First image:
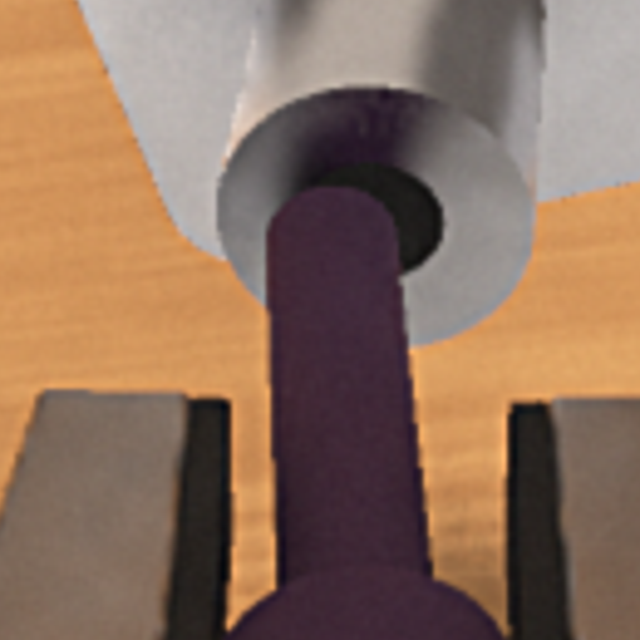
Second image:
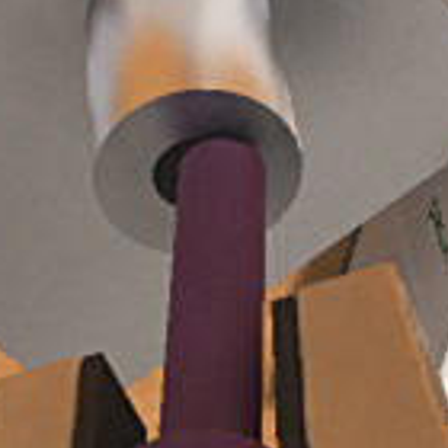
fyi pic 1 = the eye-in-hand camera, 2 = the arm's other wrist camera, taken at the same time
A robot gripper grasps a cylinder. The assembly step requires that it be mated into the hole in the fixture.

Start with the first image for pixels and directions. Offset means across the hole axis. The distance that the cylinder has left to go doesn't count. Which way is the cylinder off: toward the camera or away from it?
Away from the camera, 1 mm.
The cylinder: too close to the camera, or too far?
Too far
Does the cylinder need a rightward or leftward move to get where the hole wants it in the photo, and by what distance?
Rightward, 2 mm
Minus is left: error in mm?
-2 mm
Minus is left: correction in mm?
2 mm
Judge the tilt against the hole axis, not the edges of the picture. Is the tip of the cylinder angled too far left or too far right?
Too far left
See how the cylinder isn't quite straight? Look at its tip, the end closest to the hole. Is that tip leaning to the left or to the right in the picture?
Left
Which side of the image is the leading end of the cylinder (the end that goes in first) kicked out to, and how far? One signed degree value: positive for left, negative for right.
8°
